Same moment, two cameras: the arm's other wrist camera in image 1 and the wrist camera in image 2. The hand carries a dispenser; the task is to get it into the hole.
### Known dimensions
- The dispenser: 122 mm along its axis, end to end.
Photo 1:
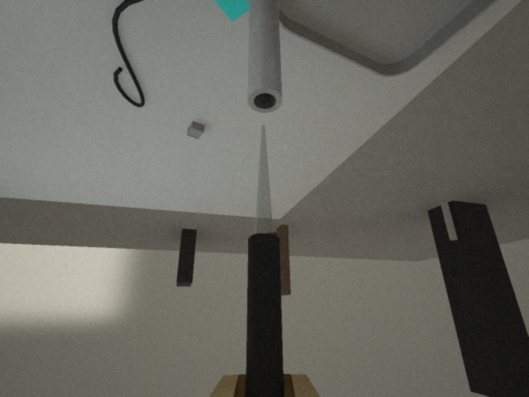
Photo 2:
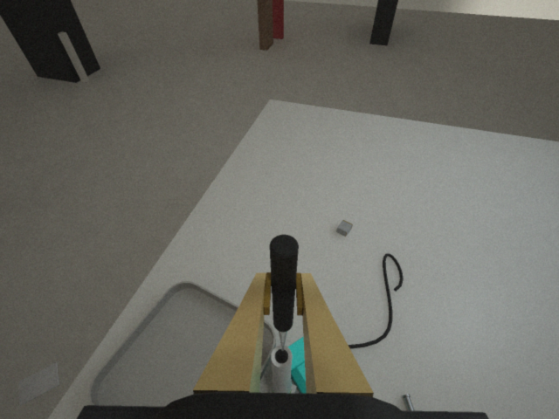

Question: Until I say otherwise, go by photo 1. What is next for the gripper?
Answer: It's lined up and straight, so guide it straight in.
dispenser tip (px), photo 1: (263, 125)
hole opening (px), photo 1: (264, 101)
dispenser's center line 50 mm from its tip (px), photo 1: (263, 245)
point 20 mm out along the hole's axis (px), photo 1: (265, 141)
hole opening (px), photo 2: (281, 356)
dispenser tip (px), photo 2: (282, 349)
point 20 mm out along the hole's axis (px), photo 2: (281, 346)
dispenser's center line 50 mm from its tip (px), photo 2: (283, 320)
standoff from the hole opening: 12 mm
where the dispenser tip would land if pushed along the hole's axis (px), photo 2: (282, 355)
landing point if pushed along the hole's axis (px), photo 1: (263, 102)
